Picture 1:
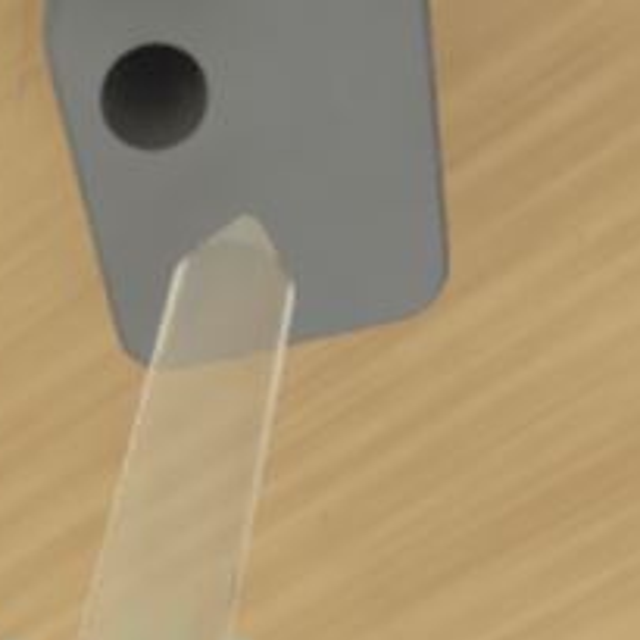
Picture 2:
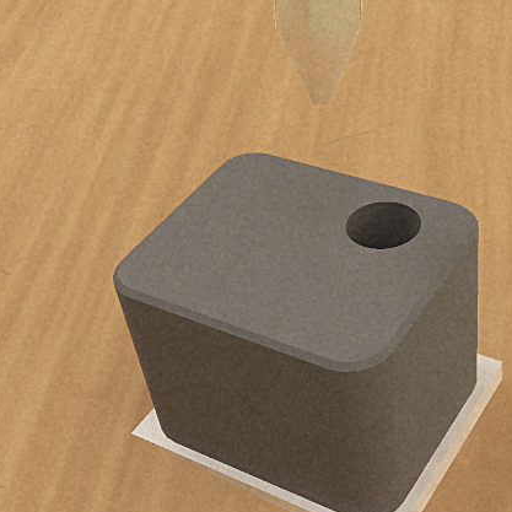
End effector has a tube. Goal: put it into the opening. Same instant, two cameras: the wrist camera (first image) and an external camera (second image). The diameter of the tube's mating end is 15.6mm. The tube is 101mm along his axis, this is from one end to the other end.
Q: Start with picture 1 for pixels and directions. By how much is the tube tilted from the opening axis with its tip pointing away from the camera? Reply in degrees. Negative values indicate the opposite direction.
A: -5

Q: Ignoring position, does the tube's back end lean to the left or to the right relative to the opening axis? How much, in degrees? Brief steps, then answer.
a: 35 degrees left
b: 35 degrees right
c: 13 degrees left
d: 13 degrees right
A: Tip at [246, 228]
50 mm back along its center line: [189, 484]
If it were straight, that would be at [284, 446]
The difference has a component of 99.1 px to the left
At about 8.91 px/mm, that's 99.1 / 8.91 = 11.1 mm
Its back end leans asin(11.1 / 50) = 13° that way, so its tip points to the right
=> c

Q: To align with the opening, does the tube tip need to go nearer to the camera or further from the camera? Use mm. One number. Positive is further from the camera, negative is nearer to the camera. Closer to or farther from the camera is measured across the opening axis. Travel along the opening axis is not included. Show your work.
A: Picture 1: tip at [246, 228], opening at [154, 98]
Picture 2: tip at [322, 101], opening at [383, 224]
Let g be the gap along the axis, d the offset away from picture 1's camera, and s the offset to the right in picture 1
s ≈ 10.3 mm
In picture 1 it looks 17.7 mm out along the axis: 0.4 g + 0.92 d - 0.05 s = 17.7
In picture 2 it looks 23.7 mm out along the axis: 0.79 g + 0.34 d - 0.51 s = 23.7
Solving: g = 34.6 mm, d = 4.8 mm
=> -4.8

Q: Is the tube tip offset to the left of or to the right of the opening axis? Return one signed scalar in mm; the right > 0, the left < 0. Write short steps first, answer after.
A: Tip at [246, 228], opening at [154, 98]
Gap along the axis ≈ 34.8 mm
Pushed straight in, it lands at [227, 115]
Its miss has a component of 70.3 px to the right
Scale that way ≈ 6.8 px/mm
Offset = 70.3 / 6.8 = 10.3 mm
=> 10.3
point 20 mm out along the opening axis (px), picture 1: [160, 159]
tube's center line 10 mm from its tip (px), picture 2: [319, 47]
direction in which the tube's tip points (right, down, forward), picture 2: [0.05, 0.86, 0.51]
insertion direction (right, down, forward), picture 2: [0.10, 0.71, 0.69]
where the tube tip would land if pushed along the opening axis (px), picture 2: [338, 246]

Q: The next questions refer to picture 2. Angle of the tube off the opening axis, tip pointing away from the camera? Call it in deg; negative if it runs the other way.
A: -13

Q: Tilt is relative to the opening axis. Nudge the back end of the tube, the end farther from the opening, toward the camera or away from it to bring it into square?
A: Toward the camera
